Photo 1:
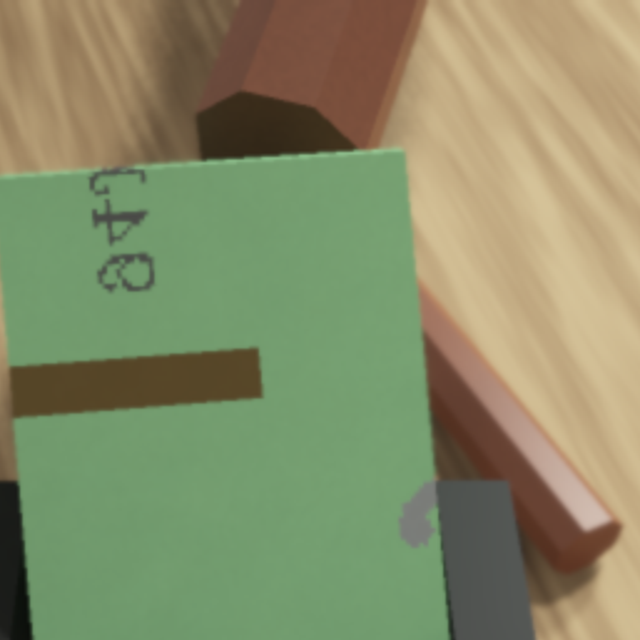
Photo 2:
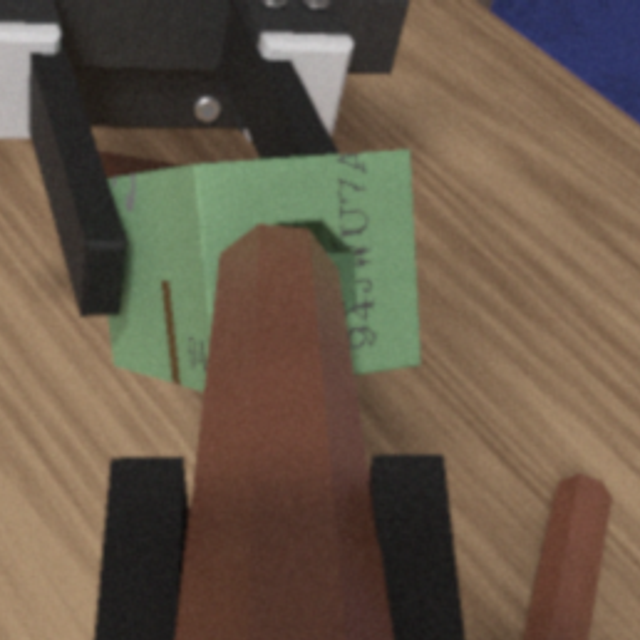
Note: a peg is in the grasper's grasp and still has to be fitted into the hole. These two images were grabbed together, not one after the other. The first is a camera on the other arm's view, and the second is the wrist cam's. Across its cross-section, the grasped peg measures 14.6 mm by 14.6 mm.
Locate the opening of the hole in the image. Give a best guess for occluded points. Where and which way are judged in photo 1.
(212, 220)
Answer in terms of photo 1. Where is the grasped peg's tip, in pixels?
(279, 157)
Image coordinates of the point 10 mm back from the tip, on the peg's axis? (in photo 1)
(313, 63)
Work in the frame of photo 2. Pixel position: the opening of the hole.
(304, 283)
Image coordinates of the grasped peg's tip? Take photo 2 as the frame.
(275, 285)
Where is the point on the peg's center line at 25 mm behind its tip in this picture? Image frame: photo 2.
(276, 361)
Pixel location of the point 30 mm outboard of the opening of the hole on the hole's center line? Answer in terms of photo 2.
(422, 290)
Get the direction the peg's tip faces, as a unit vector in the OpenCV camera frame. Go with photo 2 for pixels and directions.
[-0.02, -0.53, 0.85]
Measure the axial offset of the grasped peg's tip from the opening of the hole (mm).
4.8
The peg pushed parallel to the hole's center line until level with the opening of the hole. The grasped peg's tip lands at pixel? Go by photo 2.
(260, 284)
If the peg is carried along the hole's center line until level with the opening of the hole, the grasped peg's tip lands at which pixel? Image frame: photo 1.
(284, 213)
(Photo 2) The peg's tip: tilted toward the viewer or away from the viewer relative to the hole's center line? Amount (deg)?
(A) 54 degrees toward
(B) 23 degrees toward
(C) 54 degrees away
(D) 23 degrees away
D
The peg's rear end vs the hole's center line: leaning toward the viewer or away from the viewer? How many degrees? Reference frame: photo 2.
23 degrees toward
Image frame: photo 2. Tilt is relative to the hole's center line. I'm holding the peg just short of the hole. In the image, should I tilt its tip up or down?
Down
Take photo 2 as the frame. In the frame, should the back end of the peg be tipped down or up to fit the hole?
up
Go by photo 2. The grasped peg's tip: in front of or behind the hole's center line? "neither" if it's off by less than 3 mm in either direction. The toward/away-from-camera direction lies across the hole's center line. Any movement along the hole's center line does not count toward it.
In front
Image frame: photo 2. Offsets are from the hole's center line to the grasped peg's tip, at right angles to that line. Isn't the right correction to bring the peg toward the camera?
No
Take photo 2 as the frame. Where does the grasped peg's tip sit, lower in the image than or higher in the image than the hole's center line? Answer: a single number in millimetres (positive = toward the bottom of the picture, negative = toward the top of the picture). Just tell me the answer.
0.4
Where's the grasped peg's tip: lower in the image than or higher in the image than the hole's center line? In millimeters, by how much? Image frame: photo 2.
0.4 mm lower
